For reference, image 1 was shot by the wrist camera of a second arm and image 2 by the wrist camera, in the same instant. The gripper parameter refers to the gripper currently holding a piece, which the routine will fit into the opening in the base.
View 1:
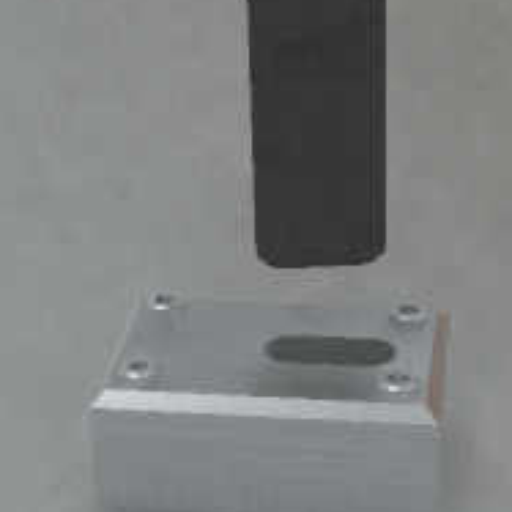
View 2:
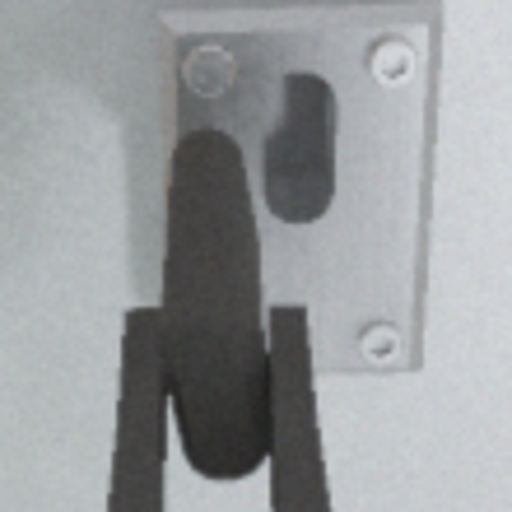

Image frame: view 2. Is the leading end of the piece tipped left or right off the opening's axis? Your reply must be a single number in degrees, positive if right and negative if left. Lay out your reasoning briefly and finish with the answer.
Leading end at [215, 201]
30 mm back along its center line: [215, 329]
If it were straight, that would be at [218, 324]
The difference has a component of 3.9 px left
At about 10.76 px/mm, that's 3.9 / 10.76 = 0.4 mm
Its back end leans asin(0.4 / 30) = 1° that way, so its leading end points right
So: 1
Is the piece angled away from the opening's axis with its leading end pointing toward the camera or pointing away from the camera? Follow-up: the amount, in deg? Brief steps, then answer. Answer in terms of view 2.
If it were straight, the piece would be seen about 22° from end-on
It's seen about 23° from end-on
Its back end leans 23 - 22 = 1° away from the camera, so its leading end points toward the camera
So: toward, 1°
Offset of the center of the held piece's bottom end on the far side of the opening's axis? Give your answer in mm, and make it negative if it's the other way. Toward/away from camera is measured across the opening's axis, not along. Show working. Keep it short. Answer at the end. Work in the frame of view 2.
View 2: leading end at [215, 201], opening at [299, 150]
View 1: leading end at [320, 258], opening at [330, 350]
Let g be the gap along the axis, d the offset away from view 2's camera, and s the offset to the right in view 2
s ≈ -9.6 mm
In view 2 it looks 3.8 mm out along the axis: 0.35 g + 0.94 d + 0.07 s = 3.8
In view 1 it looks 12.3 mm out along the axis: 0.89 g + 0.01 d - 0.46 s = 12.3
Solving: g = 8.8 mm, d = 1.5 mm
So: 1.5
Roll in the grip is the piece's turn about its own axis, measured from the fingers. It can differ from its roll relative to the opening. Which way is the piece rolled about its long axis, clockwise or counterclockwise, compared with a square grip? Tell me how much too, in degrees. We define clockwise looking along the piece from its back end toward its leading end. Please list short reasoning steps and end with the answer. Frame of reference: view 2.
Across its leading end, its midline runs from [191, 206] to [240, 197]
Square in the fingers, that would run from [190, 202] to [241, 201]
So it's rolled about 10° counterclockwise
So: counterclockwise, 10°
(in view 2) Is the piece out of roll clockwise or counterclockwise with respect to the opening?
counterclockwise
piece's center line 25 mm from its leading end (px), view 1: [317, 79]
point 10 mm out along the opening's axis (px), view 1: [330, 281]
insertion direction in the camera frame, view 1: [0.02, 0.86, 0.50]
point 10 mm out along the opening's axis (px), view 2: [304, 183]
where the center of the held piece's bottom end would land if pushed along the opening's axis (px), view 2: [215, 172]
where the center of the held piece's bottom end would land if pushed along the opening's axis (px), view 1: [320, 318]
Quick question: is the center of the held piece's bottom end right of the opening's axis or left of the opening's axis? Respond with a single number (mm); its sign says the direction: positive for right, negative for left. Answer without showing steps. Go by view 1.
-1.3
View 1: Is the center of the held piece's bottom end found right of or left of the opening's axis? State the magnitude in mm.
left, 1.3 mm
